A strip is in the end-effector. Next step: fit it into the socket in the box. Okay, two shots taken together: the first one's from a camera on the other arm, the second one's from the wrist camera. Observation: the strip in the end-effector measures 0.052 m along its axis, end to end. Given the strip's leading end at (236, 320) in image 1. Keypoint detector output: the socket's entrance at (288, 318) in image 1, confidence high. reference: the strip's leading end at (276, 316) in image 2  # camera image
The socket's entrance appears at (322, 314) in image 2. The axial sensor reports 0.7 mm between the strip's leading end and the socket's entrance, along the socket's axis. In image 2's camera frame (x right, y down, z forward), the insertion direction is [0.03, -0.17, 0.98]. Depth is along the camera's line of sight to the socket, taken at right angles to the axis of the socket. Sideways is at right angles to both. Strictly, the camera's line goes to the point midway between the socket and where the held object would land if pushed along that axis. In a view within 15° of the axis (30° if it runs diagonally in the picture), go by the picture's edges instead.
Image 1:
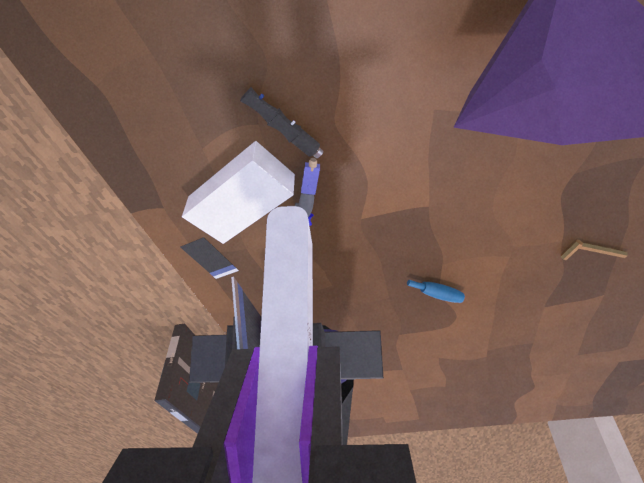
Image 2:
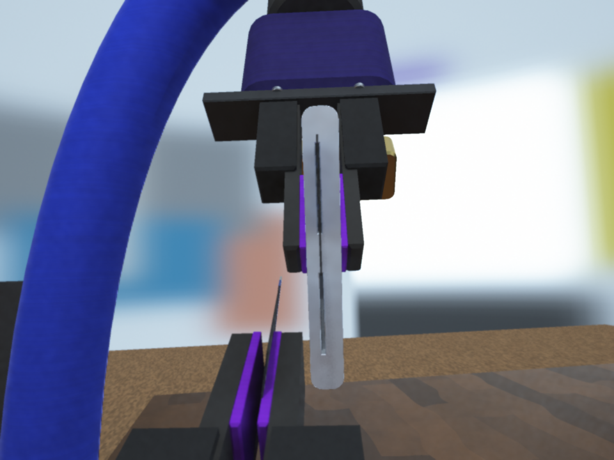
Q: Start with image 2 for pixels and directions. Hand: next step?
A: Tilt the strip's back end 2.1 degrees left, pivoting on its leading end. Turn it 9.4 degrees counterclockwise, as seen from its back end. Shift the strip 1.48 cm right and 0.22 cm towards the camera. Then push it straight in.

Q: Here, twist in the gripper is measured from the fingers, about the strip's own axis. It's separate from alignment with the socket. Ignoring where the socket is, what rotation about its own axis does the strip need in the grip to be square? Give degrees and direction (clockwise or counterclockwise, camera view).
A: 9.4° counterclockwise

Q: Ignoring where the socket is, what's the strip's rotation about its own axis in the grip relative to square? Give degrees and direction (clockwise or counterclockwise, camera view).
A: 9.4° clockwise

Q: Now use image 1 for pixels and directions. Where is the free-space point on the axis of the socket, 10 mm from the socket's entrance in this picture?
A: (292, 328)

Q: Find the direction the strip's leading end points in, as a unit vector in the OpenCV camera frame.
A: [-0.09, -0.47, -0.88]

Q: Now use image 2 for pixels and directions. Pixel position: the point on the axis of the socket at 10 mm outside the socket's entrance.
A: (322, 327)

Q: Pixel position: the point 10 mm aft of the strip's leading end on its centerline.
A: (274, 328)

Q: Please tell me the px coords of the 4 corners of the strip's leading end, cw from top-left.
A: (279, 277), (282, 277), (272, 353), (270, 353)

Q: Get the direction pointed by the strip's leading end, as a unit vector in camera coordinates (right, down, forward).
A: [-0.01, -0.17, 0.99]

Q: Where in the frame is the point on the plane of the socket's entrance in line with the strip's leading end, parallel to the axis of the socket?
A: (276, 315)

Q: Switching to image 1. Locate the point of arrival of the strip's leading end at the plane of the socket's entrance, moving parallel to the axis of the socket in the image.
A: (235, 319)

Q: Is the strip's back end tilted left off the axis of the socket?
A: no

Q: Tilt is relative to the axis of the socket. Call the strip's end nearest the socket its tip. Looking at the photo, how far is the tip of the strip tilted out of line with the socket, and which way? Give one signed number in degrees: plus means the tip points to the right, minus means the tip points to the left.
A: -1.7°
